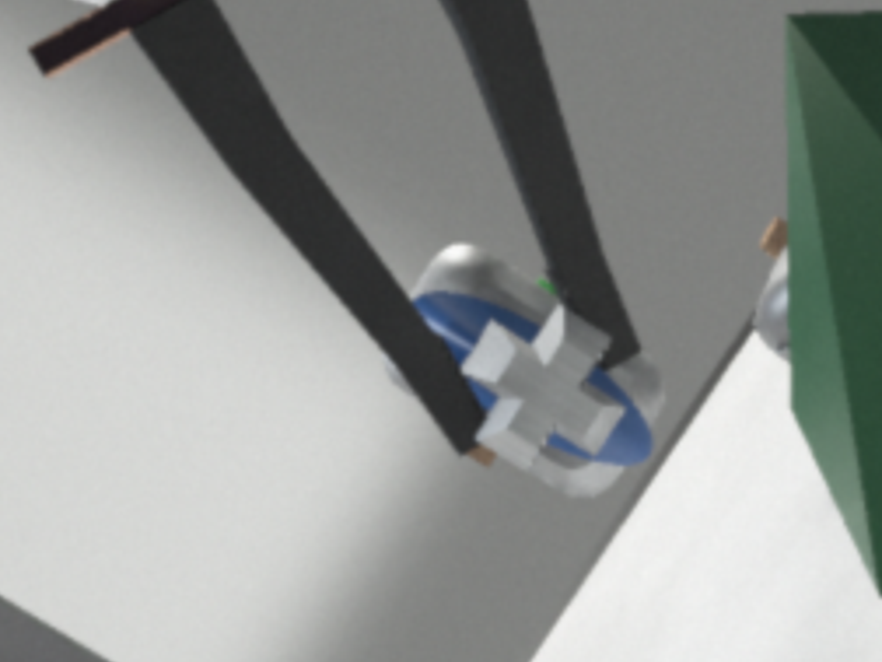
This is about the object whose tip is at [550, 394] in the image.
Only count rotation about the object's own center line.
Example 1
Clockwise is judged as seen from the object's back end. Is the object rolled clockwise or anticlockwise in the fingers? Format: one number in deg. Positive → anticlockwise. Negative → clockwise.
-27.9

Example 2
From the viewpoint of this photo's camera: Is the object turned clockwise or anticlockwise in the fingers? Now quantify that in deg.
27.9° anticlockwise
